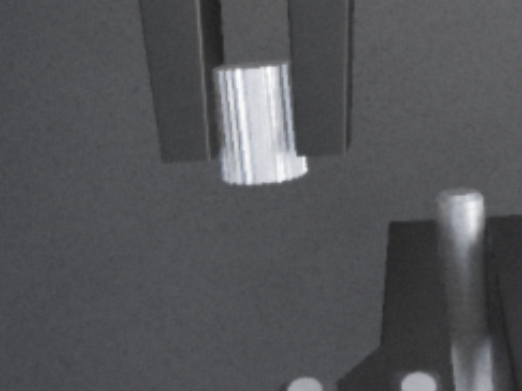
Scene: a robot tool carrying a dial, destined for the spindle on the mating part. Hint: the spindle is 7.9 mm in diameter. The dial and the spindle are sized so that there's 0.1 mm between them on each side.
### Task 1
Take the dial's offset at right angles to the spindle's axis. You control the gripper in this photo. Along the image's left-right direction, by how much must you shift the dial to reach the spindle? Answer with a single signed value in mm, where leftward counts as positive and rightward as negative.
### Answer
-32.8 mm

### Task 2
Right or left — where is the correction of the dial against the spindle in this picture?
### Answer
Right

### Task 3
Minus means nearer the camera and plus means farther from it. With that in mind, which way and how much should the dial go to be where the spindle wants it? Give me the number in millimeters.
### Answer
-5.2 mm
